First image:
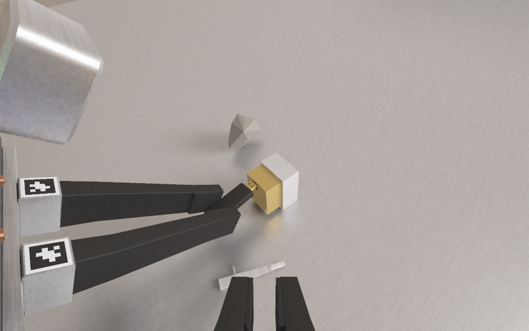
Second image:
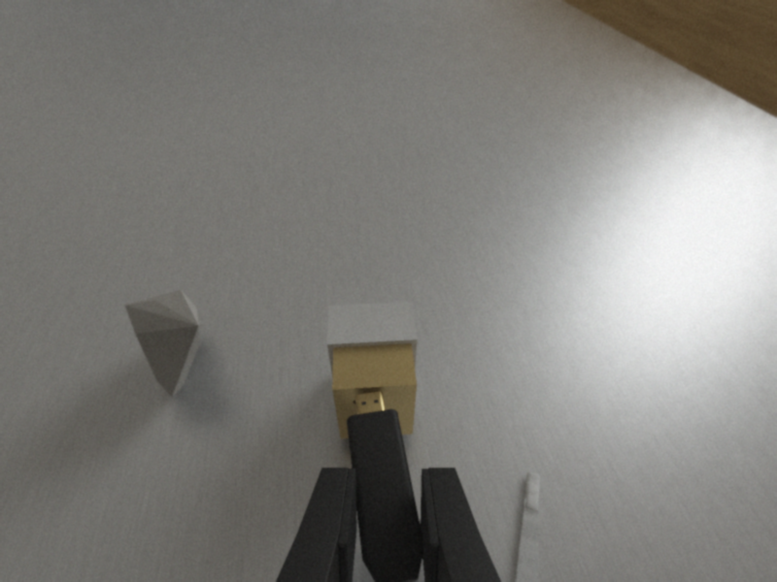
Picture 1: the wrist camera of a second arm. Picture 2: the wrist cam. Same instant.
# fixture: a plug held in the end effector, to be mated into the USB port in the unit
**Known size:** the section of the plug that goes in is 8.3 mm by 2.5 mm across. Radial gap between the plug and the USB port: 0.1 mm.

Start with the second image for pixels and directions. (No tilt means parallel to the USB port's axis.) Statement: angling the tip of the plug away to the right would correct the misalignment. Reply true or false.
true

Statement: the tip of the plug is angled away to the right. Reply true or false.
false

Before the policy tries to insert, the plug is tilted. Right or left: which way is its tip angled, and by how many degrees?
Left, 6 degrees

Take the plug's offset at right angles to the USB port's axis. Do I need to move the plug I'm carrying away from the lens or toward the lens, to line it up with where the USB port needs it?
I need to move it away from the lens.

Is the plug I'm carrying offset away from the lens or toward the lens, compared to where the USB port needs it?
It's offset toward the lens.

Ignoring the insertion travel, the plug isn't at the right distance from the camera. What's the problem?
It's too close to the camera.

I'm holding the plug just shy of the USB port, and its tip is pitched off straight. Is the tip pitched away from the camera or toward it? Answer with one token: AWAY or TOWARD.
TOWARD

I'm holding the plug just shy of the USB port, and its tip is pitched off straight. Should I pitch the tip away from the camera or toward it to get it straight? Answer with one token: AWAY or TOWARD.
AWAY

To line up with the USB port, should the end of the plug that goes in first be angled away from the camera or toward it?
away

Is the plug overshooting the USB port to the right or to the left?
right
